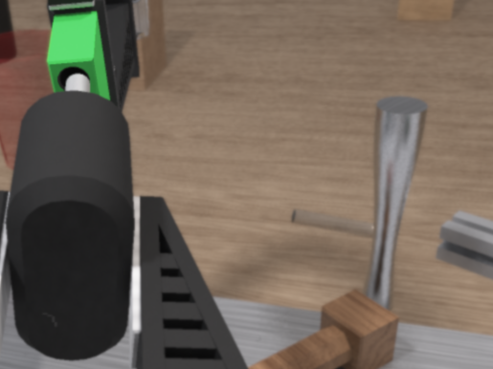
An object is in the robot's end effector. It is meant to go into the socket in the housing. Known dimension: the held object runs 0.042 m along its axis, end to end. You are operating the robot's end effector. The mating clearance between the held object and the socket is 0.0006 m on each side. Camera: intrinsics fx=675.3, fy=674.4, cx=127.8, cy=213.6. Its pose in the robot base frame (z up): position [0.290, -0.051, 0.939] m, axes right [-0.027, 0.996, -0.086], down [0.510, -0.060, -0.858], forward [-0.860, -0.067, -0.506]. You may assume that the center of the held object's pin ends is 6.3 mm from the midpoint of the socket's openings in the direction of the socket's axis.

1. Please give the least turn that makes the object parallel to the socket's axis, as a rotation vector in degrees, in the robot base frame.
[-1, 5, -2]

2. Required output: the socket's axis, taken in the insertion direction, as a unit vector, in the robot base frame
[-0.97, 0.00, 0.26]

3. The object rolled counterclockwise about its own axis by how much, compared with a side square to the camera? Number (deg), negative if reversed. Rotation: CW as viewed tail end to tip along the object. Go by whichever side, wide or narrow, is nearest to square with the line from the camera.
+2

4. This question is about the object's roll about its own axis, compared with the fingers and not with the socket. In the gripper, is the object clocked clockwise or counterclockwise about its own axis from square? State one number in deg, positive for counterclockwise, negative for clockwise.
0

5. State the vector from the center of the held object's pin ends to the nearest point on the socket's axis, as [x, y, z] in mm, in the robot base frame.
[-0.8, -0.1, -3.0]

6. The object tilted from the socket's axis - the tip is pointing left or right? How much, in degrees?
1° left

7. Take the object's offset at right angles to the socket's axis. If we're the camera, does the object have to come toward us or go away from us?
away from us

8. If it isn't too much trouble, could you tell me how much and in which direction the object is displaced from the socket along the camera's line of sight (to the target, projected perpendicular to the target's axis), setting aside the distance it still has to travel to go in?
3.1 mm toward the camera

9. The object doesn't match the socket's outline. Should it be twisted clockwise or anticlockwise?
anticlockwise

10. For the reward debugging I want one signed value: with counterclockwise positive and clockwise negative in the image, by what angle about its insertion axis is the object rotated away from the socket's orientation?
-9°

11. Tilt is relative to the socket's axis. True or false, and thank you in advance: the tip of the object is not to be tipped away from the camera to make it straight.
True

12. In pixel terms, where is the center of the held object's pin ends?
[78, 126]

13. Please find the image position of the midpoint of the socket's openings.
[81, 119]

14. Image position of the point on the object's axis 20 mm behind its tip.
[75, 192]

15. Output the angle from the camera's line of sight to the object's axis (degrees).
34

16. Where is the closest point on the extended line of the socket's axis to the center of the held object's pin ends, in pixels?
[79, 139]

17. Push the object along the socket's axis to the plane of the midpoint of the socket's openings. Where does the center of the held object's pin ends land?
[79, 106]

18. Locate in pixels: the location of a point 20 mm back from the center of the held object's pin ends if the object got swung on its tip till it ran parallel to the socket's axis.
[71, 199]

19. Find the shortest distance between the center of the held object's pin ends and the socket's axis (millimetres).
3.1
